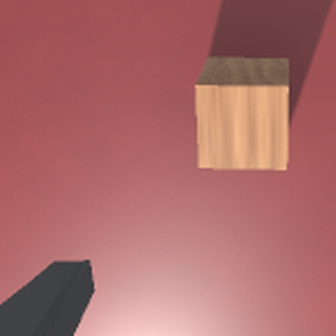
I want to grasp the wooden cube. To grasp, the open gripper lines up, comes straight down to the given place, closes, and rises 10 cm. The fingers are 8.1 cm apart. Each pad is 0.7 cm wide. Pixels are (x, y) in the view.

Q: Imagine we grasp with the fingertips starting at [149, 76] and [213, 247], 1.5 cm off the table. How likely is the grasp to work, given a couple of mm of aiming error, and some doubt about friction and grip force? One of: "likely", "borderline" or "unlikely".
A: unlikely
